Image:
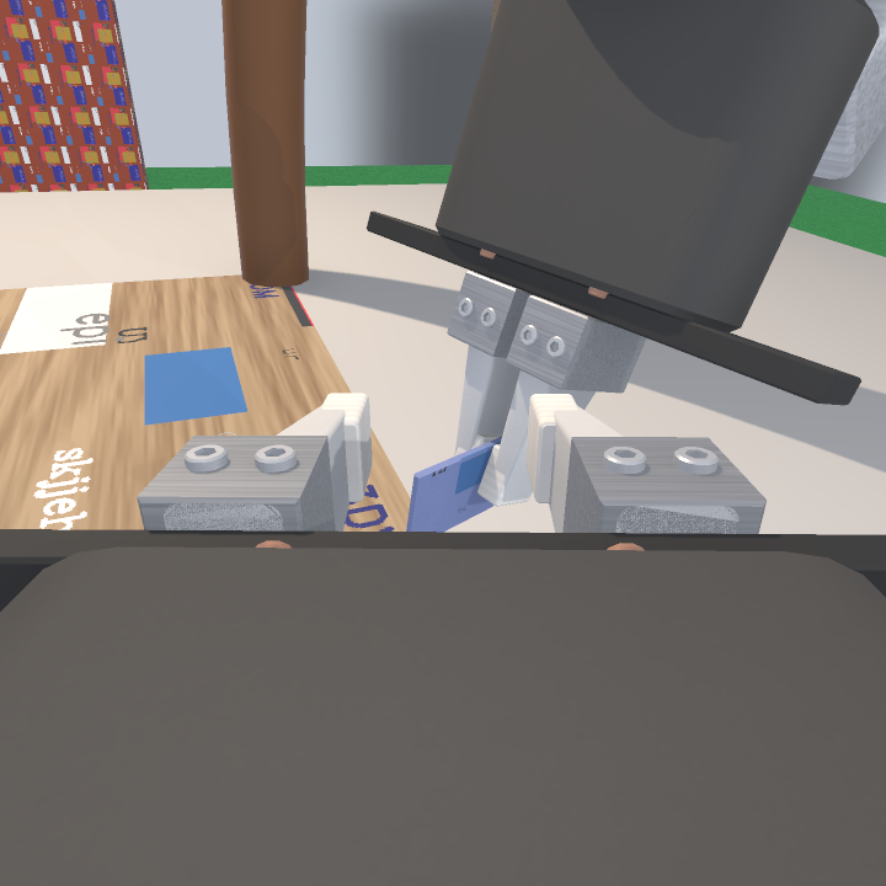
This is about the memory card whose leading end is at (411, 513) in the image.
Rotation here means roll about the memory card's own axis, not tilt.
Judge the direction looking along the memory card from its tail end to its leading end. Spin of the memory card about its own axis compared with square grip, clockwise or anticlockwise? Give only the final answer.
Anticlockwise

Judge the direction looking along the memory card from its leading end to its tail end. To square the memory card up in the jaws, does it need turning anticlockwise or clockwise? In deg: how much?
Anticlockwise, 5 deg

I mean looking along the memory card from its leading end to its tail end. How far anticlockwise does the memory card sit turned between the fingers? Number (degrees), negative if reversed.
-5

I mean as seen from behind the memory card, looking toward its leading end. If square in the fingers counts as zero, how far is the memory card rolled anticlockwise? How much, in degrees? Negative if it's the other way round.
5
